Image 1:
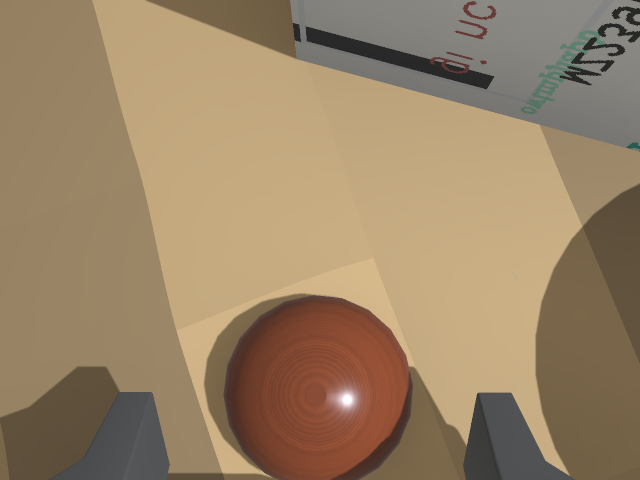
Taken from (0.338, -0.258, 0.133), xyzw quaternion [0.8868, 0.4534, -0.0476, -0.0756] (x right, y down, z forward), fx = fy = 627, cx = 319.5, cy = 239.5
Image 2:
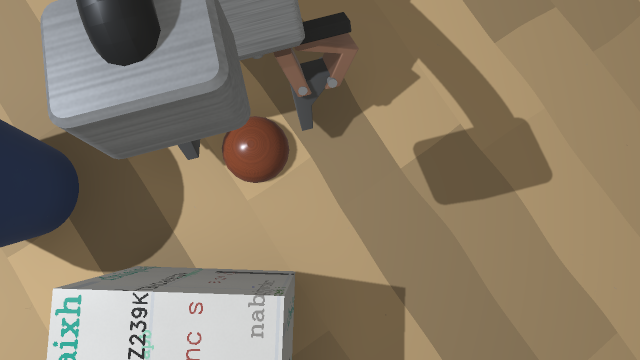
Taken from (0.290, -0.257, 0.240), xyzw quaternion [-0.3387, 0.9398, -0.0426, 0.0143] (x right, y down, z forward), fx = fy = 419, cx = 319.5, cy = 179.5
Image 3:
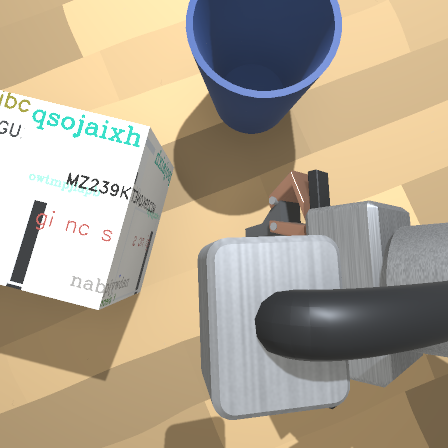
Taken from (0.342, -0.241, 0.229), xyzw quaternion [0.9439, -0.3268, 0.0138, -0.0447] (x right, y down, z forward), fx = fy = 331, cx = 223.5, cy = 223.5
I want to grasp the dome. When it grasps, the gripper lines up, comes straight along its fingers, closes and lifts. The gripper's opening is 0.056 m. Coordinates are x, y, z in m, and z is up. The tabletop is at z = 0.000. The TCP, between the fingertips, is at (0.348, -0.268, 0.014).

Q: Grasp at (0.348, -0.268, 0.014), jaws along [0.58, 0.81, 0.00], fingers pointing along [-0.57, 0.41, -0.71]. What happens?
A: It slips out as the fingers close.
